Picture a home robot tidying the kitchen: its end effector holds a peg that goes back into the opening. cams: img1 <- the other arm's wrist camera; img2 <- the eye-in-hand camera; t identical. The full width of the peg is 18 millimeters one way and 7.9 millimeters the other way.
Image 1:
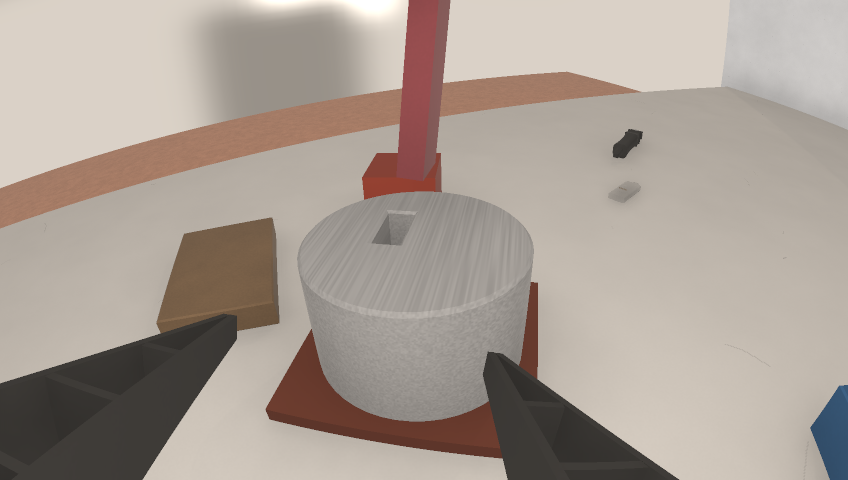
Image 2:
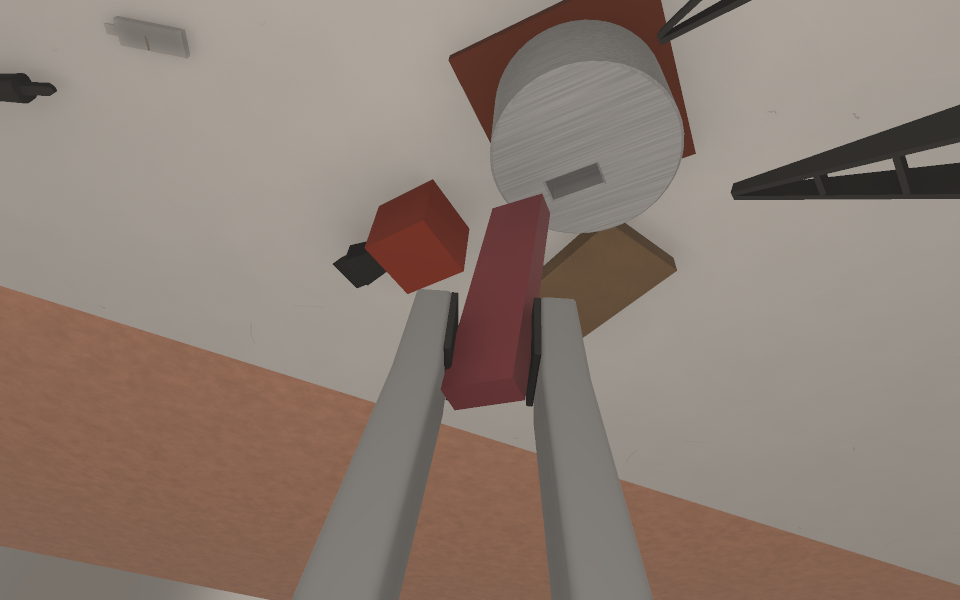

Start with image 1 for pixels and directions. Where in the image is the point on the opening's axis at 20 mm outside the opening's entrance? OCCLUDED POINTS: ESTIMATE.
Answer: (388, 159)
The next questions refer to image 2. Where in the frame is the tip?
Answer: (521, 210)
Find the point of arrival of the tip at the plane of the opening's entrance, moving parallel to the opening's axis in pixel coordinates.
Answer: (521, 194)
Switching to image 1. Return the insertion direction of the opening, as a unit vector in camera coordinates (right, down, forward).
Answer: [0.04, 0.86, 0.50]
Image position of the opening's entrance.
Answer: (393, 226)
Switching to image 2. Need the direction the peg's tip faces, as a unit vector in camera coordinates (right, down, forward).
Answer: [0.17, -0.65, 0.74]
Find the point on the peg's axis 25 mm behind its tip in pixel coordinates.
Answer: (512, 253)
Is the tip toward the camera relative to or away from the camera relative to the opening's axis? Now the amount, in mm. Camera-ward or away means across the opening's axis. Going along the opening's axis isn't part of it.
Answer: 3.0 mm away
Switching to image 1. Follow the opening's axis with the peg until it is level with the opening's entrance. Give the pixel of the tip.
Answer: (418, 199)
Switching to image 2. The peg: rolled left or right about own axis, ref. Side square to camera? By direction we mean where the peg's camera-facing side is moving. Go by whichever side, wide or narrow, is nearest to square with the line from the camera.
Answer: Left
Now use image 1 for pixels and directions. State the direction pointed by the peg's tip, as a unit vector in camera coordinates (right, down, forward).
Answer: [-0.08, 0.88, 0.47]
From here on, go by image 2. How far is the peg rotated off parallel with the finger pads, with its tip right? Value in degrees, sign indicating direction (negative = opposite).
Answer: 6
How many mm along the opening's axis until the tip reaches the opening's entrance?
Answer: 9.9 mm
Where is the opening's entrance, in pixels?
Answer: (574, 183)
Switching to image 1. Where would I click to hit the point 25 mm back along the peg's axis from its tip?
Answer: (423, 88)
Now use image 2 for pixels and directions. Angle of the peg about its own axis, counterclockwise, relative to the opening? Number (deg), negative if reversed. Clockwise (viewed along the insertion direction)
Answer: -1
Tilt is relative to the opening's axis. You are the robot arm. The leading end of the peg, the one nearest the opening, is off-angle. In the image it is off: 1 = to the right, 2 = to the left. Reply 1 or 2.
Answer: 1
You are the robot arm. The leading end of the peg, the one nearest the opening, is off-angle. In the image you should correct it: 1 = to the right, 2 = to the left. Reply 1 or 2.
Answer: 2
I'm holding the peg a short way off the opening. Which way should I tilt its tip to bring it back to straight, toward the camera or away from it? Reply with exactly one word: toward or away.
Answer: toward
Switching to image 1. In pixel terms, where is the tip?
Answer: (416, 169)
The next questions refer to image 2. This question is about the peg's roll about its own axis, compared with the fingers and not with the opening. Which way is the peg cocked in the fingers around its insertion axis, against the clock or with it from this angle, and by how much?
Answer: Against the clock, 26°
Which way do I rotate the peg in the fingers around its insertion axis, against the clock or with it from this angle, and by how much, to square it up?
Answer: With the clock, 26°
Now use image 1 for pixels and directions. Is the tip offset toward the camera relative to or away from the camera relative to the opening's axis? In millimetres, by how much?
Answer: 17.0 mm away
